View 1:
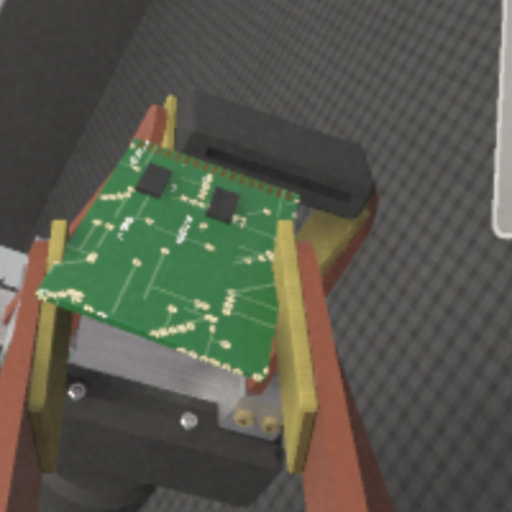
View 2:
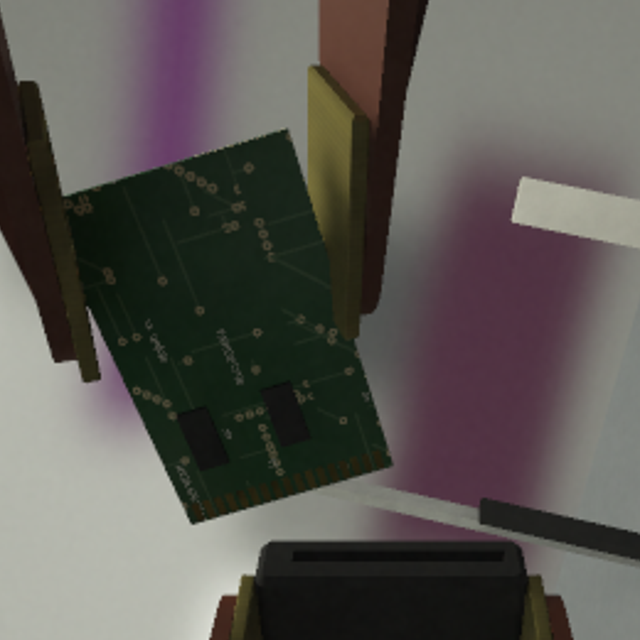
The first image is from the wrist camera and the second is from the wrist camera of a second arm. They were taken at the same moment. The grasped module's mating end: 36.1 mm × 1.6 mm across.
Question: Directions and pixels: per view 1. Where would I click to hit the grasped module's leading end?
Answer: [215, 168]
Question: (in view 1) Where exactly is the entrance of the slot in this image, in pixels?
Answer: [282, 176]
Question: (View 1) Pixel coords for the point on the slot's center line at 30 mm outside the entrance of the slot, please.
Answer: [299, 267]
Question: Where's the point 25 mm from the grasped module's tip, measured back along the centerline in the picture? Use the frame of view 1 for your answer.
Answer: [191, 229]
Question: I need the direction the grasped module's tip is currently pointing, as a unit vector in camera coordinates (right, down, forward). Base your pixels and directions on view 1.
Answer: [0.21, -0.34, 0.92]
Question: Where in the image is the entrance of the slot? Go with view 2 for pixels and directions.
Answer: [399, 556]
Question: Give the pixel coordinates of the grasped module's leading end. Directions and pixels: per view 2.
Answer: [292, 494]
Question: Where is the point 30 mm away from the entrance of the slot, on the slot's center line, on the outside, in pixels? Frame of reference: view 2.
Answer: [400, 409]
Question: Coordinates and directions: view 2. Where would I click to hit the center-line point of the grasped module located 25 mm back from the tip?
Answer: [242, 365]
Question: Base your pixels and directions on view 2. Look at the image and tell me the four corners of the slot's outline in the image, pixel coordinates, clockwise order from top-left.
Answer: [293, 550], [504, 550], [506, 561], [292, 561]
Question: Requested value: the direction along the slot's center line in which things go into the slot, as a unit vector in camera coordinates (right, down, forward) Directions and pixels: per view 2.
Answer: [0.00, 0.84, 0.54]
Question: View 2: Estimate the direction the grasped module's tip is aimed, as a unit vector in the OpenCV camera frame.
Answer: [0.26, 0.84, 0.47]
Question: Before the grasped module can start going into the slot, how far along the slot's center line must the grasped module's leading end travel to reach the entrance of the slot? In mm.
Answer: 11.0 mm
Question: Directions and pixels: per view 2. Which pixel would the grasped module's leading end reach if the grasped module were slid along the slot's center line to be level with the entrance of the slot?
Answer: [296, 543]
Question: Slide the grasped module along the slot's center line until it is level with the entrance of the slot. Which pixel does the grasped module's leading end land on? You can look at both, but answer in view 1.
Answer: [213, 139]
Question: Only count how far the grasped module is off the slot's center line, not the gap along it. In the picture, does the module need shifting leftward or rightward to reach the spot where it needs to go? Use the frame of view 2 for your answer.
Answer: It needs shifting rightward.
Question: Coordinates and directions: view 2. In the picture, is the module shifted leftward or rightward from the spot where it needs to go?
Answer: It's shifted leftward.
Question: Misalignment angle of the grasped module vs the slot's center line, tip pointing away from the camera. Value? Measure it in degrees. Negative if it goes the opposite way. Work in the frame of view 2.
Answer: -5
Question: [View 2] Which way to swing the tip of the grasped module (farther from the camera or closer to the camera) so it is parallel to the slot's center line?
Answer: Farther
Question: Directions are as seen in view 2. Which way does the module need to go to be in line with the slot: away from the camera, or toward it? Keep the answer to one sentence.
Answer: It needs to go toward the camera.
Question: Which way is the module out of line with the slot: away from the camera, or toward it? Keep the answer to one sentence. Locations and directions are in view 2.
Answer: It is out of line away from the camera.
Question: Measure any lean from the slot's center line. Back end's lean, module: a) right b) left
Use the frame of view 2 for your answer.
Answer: b
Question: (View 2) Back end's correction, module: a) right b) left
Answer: a
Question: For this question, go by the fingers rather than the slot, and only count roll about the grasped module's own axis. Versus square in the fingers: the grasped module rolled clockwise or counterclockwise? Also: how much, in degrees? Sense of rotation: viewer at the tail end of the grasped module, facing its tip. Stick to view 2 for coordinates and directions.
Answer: 15 degrees clockwise
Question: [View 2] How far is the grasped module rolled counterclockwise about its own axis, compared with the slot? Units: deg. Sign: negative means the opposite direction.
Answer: 7
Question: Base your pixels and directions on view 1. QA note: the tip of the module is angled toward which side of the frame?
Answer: Right
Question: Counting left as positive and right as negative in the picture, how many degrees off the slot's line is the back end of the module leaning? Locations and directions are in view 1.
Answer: 11°
